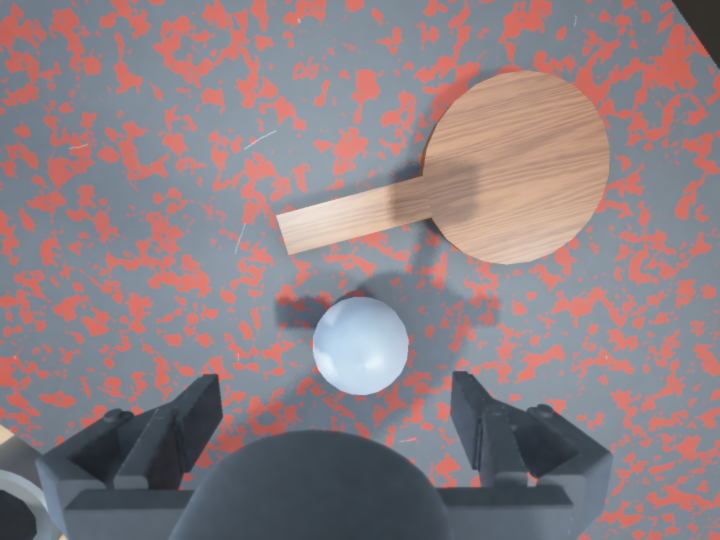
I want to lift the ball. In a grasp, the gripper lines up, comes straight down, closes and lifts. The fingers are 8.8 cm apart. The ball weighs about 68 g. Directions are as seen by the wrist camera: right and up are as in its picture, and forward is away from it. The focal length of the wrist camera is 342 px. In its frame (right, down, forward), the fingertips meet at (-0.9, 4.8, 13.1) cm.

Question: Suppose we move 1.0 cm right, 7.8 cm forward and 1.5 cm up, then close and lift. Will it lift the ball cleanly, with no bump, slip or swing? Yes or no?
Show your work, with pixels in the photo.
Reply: Open fingertips: (289, 324) and (433, 322)
Their height above the table: 3.4 cm
Way in: clear.
The fingers overlap it by 2.4 cm from their tips.
Width at the pads: 5.6 cm
Once gripped, the pads press on it about 20° from head-on.
Weight: about 68 g
Center of mass: (360, 344), 1.6 cm horizontally from the middle of where it's gripped
The pads can hold that.
Answer: Yes

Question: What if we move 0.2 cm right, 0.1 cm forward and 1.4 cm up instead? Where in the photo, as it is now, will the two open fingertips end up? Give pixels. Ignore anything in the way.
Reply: (228, 358) and (455, 356)

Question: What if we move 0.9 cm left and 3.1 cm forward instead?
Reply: (228, 371) and (414, 369)

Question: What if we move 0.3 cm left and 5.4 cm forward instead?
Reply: (256, 359) and (419, 357)

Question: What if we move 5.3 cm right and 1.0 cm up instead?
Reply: (360, 369) and (589, 367)

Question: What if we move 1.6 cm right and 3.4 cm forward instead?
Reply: (283, 369) and (465, 367)
